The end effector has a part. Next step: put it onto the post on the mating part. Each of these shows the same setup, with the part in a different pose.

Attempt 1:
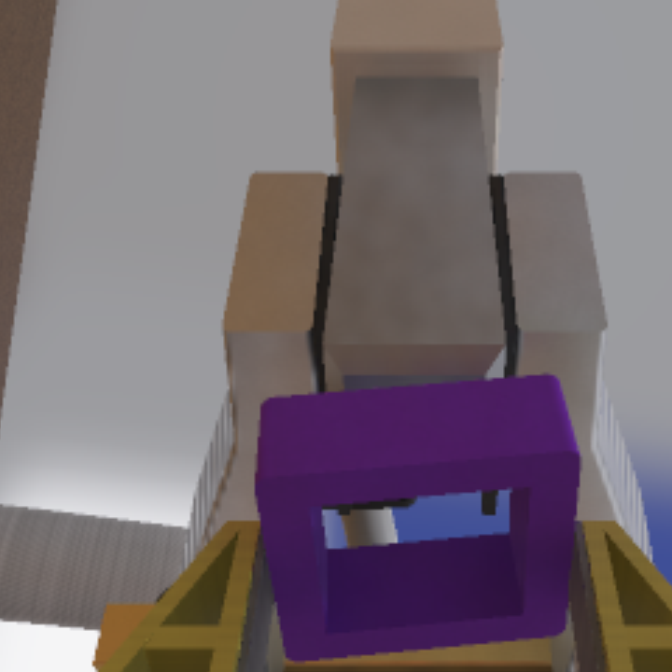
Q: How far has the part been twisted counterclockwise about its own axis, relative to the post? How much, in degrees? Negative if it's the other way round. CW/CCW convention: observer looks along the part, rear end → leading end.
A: 2

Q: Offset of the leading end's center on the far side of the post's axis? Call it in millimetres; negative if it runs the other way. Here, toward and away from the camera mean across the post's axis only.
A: 3.7

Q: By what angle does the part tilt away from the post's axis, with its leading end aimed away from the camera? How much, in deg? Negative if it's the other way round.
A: 1

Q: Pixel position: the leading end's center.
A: (415, 481)

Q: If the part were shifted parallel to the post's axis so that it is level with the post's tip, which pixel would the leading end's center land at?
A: (415, 448)

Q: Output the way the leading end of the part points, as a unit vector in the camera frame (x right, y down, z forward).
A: [-0.08, -0.52, 0.85]

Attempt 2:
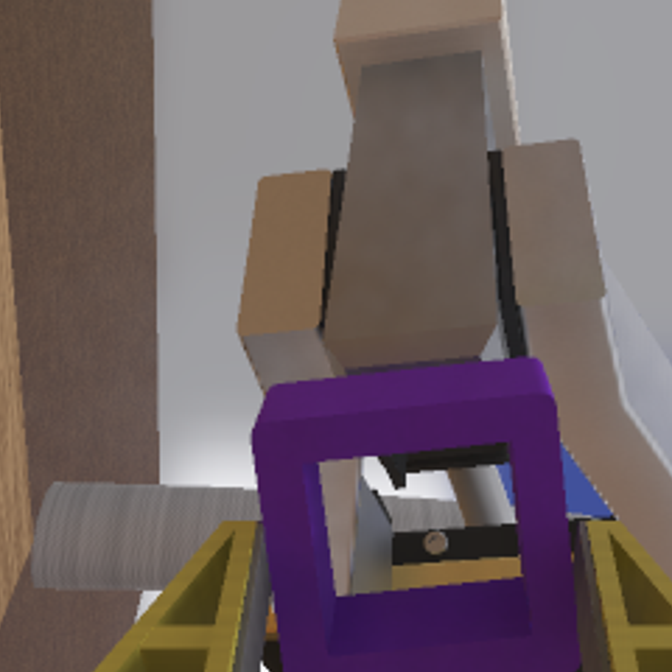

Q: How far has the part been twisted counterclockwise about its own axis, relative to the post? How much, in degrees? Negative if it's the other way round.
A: -3

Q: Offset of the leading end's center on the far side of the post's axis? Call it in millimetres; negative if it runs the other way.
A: 5.0

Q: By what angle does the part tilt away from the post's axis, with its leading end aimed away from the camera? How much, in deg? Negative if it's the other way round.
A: 28

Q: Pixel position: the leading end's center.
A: (418, 499)

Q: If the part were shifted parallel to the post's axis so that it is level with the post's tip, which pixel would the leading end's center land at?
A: (420, 438)

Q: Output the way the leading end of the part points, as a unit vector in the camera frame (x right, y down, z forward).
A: [0.00, -0.13, 0.99]

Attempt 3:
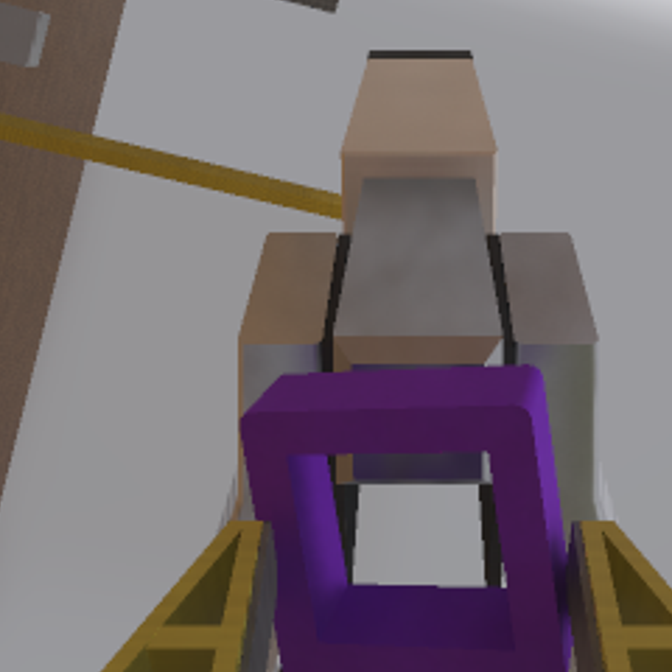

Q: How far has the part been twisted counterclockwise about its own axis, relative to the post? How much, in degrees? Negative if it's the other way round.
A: 9

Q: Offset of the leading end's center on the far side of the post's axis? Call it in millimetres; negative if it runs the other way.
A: 4.7

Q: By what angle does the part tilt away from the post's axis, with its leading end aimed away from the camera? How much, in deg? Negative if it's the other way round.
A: 5

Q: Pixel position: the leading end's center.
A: (422, 498)

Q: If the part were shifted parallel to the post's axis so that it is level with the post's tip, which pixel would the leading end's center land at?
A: (422, 464)

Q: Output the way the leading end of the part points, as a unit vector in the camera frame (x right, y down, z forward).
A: [0.24, -0.16, 0.96]

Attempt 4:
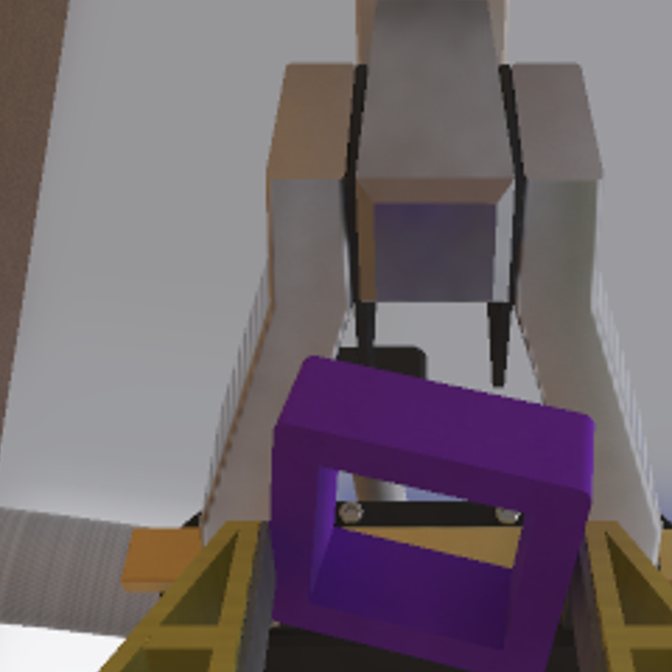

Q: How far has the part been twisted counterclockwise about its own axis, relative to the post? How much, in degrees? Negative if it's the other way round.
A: -6

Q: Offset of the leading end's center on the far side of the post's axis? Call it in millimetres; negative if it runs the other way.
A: 10.8

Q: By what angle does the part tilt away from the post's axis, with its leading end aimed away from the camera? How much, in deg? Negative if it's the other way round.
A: 2

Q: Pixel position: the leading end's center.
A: (431, 484)

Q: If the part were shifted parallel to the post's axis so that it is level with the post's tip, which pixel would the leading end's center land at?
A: (430, 328)

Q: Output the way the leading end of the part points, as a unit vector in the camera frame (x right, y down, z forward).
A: [0.19, -0.46, 0.87]
